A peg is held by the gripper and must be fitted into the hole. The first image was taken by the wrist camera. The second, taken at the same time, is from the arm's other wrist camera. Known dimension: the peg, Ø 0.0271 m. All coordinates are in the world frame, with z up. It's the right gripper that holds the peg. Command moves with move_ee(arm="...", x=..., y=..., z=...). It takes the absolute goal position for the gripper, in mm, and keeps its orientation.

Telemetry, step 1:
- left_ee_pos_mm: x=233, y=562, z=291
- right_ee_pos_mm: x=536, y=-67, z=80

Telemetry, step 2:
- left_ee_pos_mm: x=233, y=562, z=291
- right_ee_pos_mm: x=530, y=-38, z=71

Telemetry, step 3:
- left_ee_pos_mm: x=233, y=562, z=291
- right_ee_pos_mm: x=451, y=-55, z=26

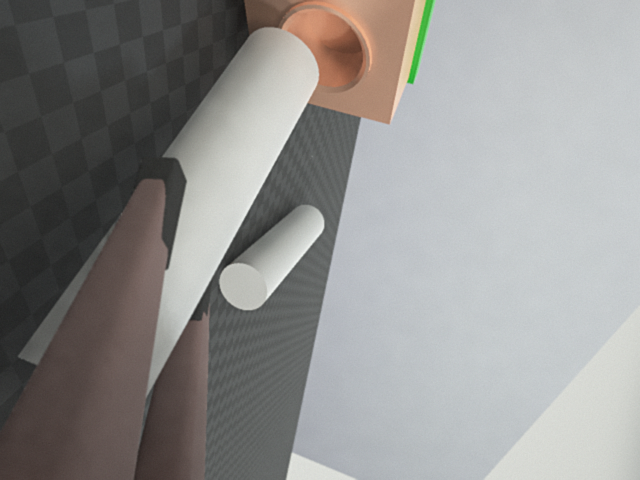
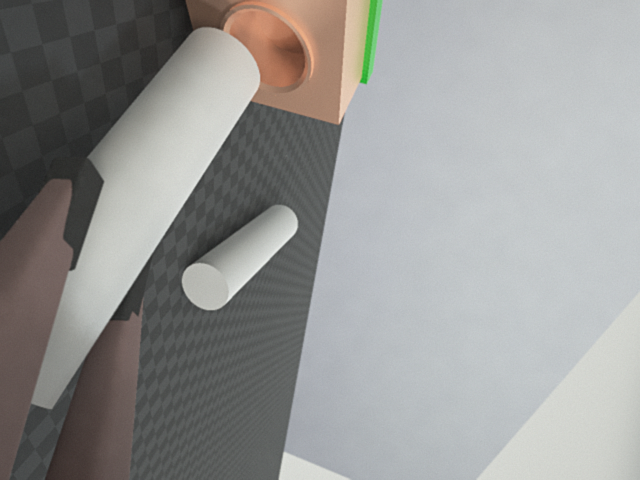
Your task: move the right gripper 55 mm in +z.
move_ee(arm="right", x=451, y=-55, z=81)
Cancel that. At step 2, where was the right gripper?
x=530, y=-38, z=71
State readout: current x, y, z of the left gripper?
x=233, y=562, z=291
